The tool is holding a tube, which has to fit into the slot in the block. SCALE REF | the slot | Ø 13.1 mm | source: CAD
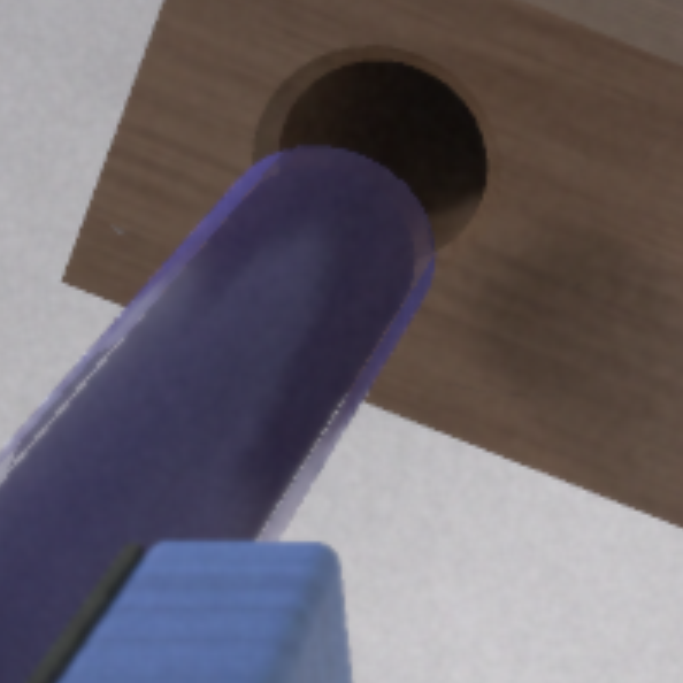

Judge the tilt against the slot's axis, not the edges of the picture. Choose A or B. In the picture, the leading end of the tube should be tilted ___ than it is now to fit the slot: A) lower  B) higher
A
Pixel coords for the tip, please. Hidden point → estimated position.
(331, 240)
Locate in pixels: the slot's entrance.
(377, 167)
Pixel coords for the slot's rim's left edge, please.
(271, 167)
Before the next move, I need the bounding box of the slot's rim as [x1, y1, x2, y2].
[271, 64, 482, 269]
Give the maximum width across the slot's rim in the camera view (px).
214 px
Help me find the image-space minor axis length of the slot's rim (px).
200 px
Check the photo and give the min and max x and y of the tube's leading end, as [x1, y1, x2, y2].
[233, 149, 429, 328]
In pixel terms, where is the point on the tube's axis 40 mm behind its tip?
(15, 674)
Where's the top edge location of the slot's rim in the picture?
(371, 64)
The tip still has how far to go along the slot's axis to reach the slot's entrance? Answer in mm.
13.3 mm
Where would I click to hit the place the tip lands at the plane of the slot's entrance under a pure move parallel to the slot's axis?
(401, 173)
